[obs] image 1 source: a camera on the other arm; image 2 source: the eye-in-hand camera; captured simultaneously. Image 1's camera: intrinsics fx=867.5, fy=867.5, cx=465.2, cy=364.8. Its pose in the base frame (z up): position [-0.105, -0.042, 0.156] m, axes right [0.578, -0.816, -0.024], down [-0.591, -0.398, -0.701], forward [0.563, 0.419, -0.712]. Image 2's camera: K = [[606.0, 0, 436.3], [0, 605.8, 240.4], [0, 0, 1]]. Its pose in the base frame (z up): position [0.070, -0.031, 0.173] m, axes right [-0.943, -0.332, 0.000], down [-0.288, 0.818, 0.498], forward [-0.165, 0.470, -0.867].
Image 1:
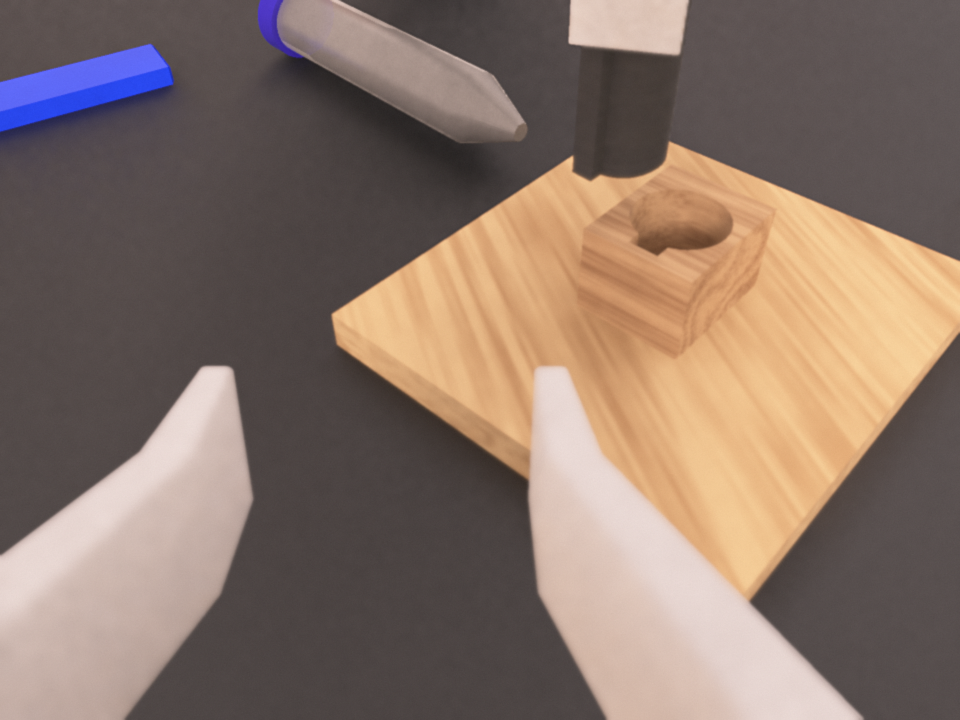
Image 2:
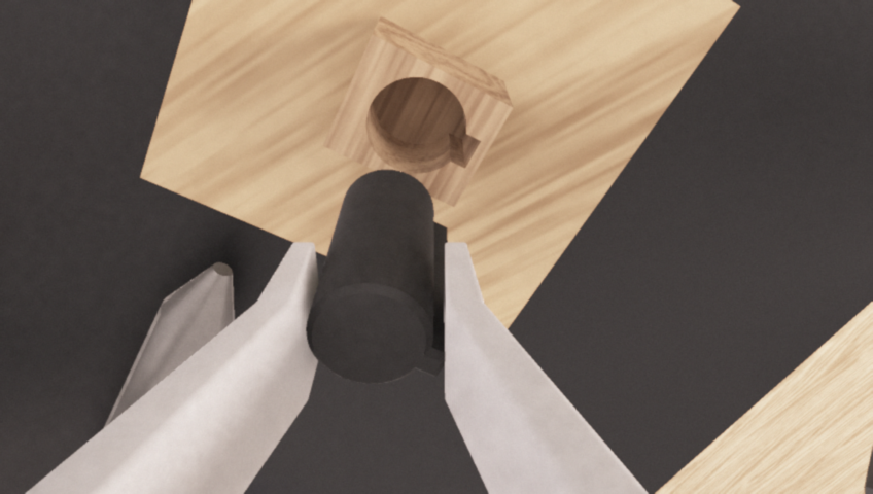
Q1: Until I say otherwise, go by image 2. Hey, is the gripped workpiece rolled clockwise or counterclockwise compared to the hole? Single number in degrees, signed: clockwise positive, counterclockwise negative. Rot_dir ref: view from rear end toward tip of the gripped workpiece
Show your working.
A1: Across its tip, its midline runs from (345, 188) to (430, 229)
Matched to the hole, that would run from (344, 189) to (431, 228)
So it's rolled about 1° clockwise
So: +1

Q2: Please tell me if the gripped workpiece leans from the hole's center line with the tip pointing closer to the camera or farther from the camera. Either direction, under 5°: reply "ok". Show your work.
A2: Tip at (388, 209)
30 mm back along its center line: (378, 279)
If it were straight, that would be at (378, 279)
The difference has a component of 0.1 px farther from the camera
At about 4.29 px/mm, that's 0.1 / 4.29 = 0.0 mm
Its rear end leans asin(0.0 / 30) = 0° that way
So: ok

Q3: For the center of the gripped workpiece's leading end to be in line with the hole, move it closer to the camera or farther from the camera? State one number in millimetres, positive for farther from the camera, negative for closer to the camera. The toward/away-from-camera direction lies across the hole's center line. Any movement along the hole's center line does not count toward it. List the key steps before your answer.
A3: Image 2: tip at (388, 209), hole at (416, 127)
Image 1: tip at (619, 155), hole at (680, 218)
Let g be the gap along the axis, d the offset away from image 2's camera, and s the offset to the right in image 2
s ≈ -4.1 mm
In image 2 it looks 19.6 mm out along the axis: 0.33 g + 0.94 d + 0.04 s = 19.6
In image 1 it looks 12.4 mm out along the axis: 0.82 g + 0.08 d - 0.57 s = 12.4
Solving: g = 10.6 mm, d = 17.3 mm
So: -17.3
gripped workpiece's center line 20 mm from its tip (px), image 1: (628, 75)
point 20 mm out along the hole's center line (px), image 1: (695, 143)
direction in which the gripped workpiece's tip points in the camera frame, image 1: [0.02, 0.70, 0.71]
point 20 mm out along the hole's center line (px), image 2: (413, 159)
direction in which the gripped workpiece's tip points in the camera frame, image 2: [0.00, -0.50, 0.87]
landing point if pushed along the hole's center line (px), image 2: (391, 190)
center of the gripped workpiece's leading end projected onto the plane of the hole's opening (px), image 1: (615, 193)

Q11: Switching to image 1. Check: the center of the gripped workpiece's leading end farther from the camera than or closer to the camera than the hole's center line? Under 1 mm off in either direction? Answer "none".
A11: farther

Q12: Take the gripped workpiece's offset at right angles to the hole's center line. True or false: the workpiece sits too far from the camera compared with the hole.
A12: True
